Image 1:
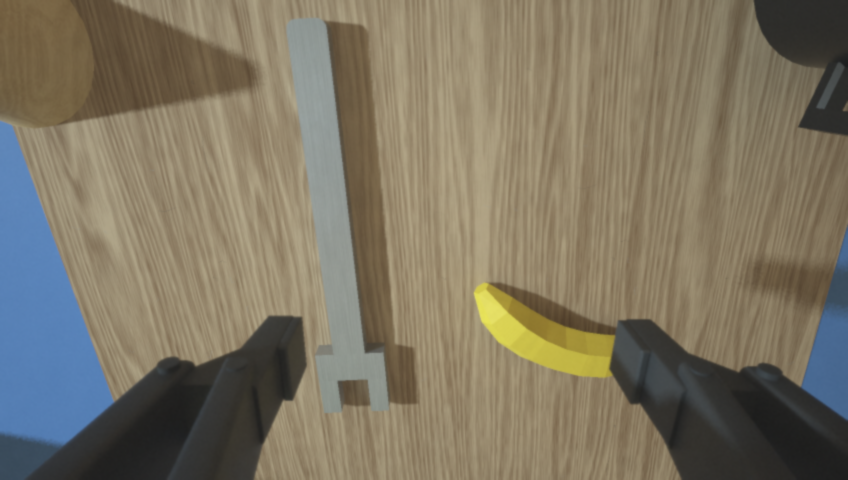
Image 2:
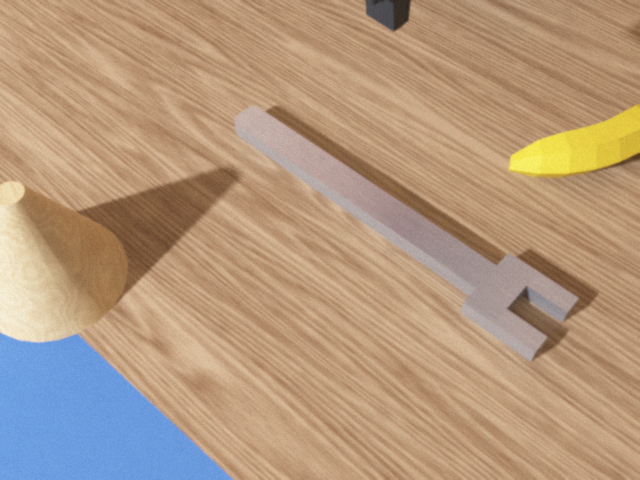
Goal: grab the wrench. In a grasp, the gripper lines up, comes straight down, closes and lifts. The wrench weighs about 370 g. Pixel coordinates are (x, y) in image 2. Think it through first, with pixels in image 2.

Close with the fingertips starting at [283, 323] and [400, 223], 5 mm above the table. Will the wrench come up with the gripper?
Way in: a finger hits the wrench at [414, 223].
Answer: No
